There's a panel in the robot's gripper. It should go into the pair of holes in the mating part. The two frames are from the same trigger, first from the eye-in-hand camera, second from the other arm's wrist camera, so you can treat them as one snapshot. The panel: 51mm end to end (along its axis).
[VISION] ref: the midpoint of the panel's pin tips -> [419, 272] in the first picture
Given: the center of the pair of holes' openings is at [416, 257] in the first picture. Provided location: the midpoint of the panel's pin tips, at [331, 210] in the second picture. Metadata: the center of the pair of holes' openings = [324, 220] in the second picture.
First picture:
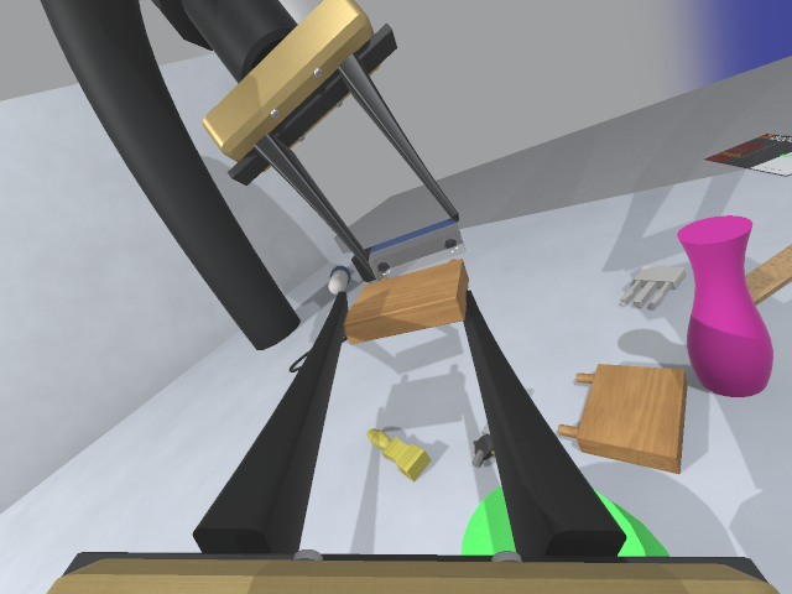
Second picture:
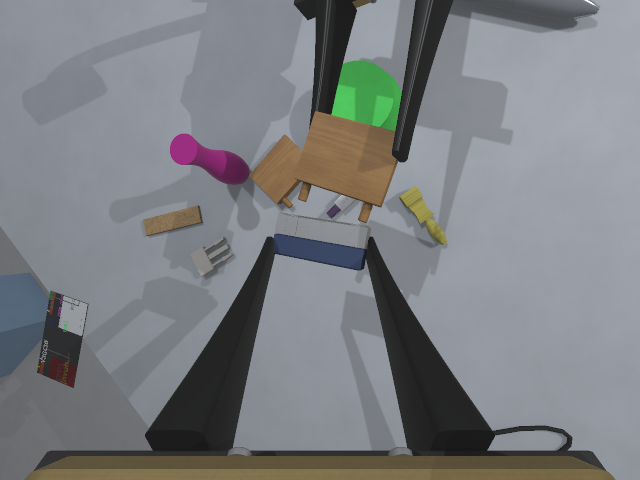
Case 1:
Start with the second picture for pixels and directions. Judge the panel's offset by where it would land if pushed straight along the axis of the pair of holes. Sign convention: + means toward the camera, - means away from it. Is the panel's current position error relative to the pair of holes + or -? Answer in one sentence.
The error is -.
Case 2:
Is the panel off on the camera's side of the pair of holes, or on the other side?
the other side
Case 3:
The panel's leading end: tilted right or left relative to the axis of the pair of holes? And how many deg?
Left, 9 degrees
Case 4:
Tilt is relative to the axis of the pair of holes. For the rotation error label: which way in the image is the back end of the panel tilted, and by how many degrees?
Right, 9°
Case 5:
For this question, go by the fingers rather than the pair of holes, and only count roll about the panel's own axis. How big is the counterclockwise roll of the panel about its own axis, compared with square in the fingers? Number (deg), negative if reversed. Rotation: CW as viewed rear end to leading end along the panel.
21
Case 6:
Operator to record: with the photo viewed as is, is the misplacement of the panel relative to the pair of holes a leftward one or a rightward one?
Rightward
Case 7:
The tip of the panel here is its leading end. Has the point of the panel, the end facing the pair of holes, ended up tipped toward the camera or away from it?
Away from it
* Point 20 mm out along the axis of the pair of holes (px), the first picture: [418, 273]
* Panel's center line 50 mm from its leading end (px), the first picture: [399, 321]
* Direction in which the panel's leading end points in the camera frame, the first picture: [0.22, -0.47, 0.86]
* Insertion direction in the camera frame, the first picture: [0.02, -0.50, 0.87]
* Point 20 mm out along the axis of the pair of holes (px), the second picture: [330, 185]
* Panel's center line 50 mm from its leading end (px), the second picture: [359, 127]
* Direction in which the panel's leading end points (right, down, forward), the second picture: [-0.32, 0.94, 0.13]
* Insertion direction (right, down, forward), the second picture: [-0.18, 0.98, 0.00]
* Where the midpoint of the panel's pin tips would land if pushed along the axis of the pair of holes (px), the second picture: [329, 221]
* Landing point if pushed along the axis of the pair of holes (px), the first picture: [418, 267]
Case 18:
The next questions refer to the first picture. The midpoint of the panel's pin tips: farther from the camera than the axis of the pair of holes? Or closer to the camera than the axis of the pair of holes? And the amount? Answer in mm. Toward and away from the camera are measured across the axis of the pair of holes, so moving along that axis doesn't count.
Farther, 6.4 mm
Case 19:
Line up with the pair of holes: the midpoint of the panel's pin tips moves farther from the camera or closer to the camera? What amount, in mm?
Closer, 6.4 mm
